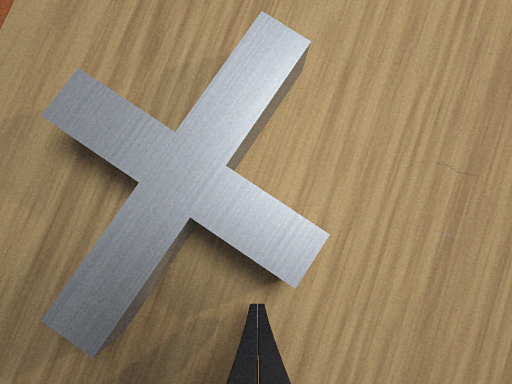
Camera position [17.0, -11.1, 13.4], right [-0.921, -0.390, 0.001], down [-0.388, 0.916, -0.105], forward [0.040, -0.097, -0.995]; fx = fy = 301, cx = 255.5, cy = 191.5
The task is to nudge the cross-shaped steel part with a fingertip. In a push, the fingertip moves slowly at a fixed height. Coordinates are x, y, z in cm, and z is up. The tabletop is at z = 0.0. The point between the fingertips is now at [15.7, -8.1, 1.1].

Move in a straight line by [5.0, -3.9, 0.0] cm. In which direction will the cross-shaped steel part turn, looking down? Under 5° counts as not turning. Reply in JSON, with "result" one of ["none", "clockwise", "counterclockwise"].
{"result": "none"}

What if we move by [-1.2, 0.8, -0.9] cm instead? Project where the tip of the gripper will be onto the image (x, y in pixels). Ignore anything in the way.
[276, 329]
